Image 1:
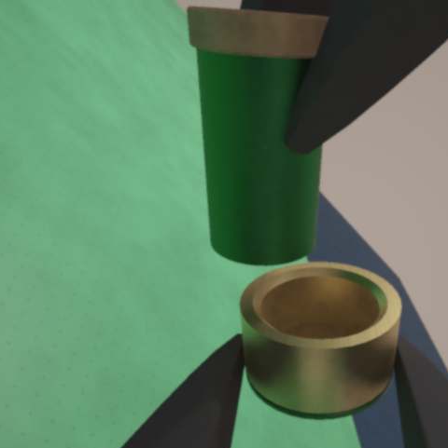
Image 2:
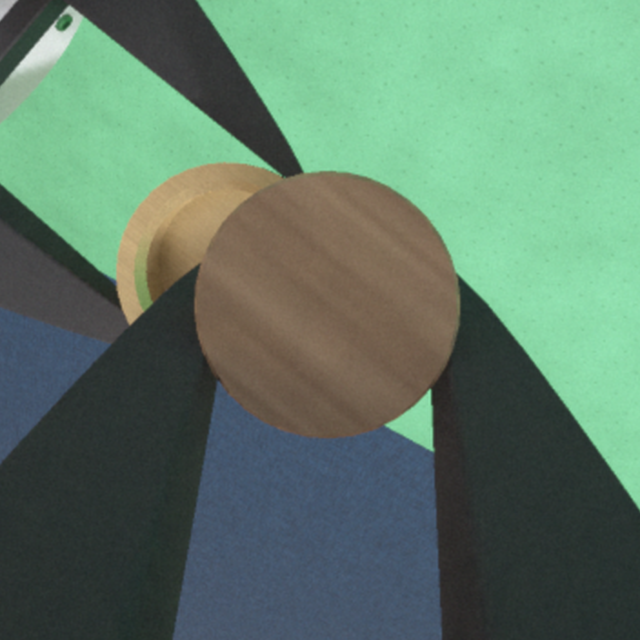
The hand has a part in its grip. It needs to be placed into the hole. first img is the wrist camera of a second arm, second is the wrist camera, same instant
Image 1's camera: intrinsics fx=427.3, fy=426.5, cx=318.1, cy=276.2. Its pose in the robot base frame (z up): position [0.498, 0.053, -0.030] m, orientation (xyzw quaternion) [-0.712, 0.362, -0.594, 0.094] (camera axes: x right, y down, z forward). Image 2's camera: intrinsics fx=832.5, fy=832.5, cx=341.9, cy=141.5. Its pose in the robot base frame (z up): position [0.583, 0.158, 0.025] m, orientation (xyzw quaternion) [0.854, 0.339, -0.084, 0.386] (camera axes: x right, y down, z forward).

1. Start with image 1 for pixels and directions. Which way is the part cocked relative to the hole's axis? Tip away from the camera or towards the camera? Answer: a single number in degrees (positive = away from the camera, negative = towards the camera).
+3
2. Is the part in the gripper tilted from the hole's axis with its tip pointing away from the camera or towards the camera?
away
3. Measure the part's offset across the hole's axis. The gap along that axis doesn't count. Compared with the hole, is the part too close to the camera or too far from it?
Too far
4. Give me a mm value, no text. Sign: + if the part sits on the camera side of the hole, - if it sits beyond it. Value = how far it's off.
-15
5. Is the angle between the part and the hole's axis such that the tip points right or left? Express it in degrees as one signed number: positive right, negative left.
-3
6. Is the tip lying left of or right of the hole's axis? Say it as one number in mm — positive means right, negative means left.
-15
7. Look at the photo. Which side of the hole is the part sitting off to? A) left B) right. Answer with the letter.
A
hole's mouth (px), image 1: [320, 298]
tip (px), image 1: [263, 239]
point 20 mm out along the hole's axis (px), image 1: [321, 230]
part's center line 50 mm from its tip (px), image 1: [263, 42]
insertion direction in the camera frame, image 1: [-0.01, 0.87, 0.49]
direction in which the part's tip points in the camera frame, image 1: [-0.07, 0.85, 0.53]
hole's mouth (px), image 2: [226, 270]
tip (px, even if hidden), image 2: [335, 253]
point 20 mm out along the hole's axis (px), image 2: [217, 284]
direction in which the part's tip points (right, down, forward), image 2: [0.01, 0.02, 1.00]
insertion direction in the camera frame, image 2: [-0.07, 0.03, 1.00]
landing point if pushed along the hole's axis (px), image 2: [331, 248]
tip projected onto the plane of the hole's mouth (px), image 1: [265, 272]
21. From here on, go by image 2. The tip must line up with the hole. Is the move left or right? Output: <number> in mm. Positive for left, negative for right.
+21
